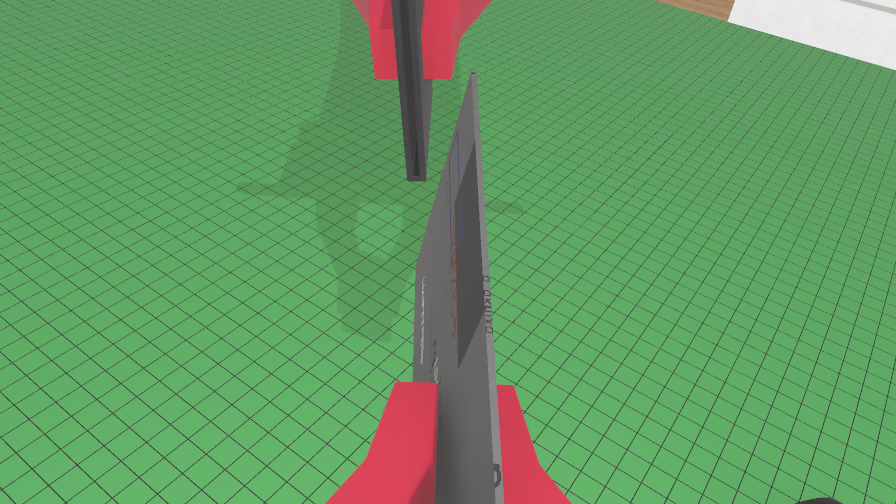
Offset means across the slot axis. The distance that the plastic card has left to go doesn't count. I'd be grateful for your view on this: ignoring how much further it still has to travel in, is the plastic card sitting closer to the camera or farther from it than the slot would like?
farther
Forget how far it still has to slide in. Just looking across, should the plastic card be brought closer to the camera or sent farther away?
closer
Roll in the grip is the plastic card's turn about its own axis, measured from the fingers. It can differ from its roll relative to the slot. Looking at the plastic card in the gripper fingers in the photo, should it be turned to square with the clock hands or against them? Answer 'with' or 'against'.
against
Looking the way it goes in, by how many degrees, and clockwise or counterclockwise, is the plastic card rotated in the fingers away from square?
It's rotated 12° clockwise away from square.
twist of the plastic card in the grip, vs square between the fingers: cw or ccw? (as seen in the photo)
cw
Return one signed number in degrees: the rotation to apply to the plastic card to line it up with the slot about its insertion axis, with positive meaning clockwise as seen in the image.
-13
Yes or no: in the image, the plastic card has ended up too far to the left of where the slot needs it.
No
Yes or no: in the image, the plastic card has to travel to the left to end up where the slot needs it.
Yes
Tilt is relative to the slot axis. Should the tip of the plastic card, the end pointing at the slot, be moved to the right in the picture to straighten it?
Yes
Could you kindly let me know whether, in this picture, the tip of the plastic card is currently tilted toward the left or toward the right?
The tip is tilted toward the left.
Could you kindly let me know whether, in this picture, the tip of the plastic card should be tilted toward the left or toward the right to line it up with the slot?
The tip should be tilted toward the right.
